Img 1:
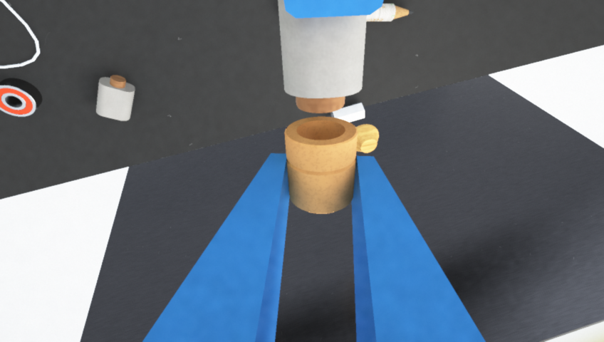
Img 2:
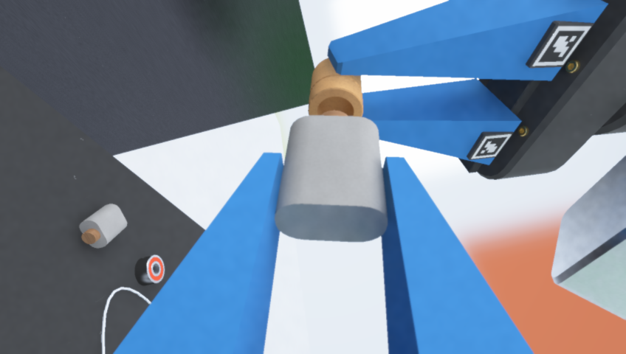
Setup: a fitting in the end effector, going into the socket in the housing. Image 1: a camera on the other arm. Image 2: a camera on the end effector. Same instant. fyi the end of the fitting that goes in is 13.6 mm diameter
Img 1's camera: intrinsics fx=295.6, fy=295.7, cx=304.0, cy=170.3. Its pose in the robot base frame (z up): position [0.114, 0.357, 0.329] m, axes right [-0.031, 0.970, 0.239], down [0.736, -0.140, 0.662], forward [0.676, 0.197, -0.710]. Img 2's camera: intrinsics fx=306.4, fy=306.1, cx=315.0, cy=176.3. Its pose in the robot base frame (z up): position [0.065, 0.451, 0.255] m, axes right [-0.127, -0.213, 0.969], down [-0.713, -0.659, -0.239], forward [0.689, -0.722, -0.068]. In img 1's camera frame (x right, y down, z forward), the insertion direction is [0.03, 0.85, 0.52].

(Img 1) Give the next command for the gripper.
It's lined up and straight, so slide it straight in.
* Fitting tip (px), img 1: (320, 104)
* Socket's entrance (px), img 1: (320, 129)
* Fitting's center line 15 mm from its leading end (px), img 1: (319, 47)
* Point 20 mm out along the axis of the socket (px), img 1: (320, 57)
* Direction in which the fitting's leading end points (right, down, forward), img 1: [0.04, 0.85, 0.53]
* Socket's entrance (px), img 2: (335, 112)
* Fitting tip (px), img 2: (334, 124)
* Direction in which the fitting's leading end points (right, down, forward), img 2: [0.06, -0.76, 0.65]
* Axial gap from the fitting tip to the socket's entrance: 0.73 cm
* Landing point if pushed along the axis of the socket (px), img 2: (334, 112)
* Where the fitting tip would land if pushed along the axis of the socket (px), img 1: (320, 129)
